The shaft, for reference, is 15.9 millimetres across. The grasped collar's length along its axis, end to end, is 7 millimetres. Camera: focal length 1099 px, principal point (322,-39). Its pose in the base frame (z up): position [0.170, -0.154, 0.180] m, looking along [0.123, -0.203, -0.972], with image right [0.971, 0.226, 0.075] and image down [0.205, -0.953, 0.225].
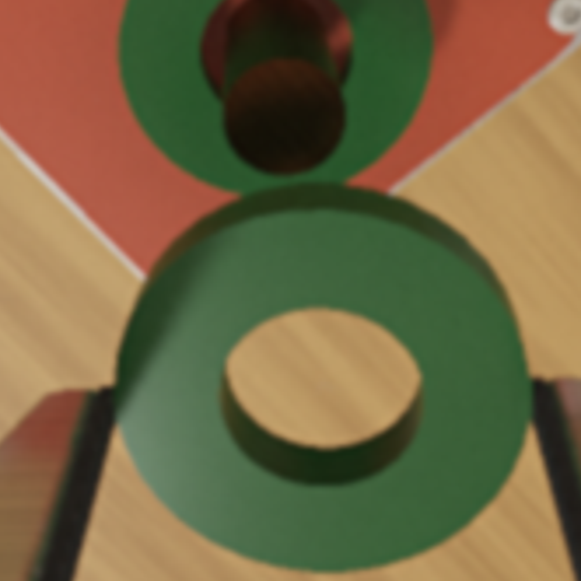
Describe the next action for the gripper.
Tilt the grasped collar's back end 7 deg right, pivoting on its leading end. Move the grasped collar 26.3 mm toward the camera. Then slide it straight on.

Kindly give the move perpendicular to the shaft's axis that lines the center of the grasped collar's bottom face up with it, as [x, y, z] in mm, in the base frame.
[-9.7, 24.4, 0.0]

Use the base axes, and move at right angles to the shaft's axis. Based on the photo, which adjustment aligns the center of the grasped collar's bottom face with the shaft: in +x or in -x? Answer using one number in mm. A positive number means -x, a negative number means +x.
9.7

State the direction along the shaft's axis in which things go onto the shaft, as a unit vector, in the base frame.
[0.00, 0.00, -1.00]

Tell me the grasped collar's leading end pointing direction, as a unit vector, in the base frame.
[0.11, 0.06, -0.99]

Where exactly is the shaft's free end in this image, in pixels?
(284,118)

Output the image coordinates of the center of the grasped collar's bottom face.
(323,362)

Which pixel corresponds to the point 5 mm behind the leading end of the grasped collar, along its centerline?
(321,389)

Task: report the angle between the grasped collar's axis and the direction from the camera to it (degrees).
35 deg

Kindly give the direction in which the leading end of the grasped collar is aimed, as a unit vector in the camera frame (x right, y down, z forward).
[0.04, -0.26, 0.97]

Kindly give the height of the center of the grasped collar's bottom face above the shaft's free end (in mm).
13.7 mm

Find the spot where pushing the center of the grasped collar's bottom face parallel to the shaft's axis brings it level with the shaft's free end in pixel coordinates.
(315,302)

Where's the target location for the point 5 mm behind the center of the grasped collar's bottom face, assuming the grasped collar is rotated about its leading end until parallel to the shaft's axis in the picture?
(326,387)
